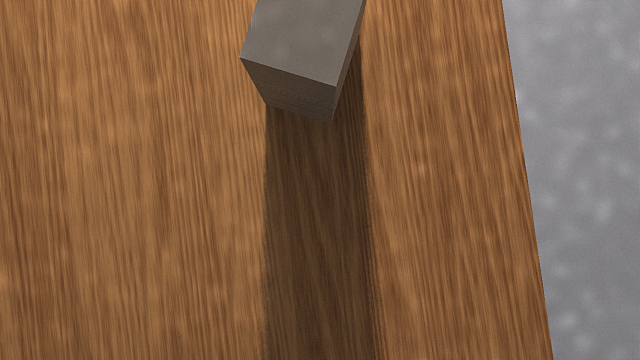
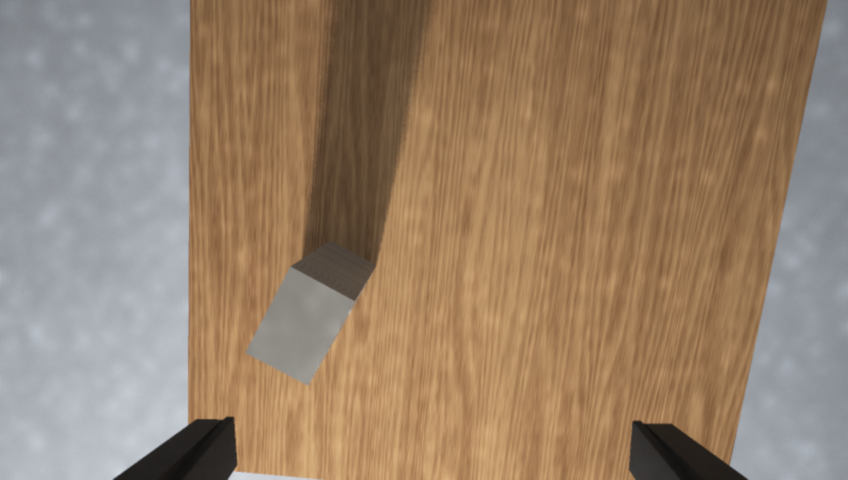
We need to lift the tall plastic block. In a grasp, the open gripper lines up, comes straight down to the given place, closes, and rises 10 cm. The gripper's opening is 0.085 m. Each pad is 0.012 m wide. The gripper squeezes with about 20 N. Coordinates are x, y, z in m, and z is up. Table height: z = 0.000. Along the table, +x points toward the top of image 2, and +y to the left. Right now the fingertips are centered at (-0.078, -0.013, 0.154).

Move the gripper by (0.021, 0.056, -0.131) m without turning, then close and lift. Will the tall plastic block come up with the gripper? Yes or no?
No
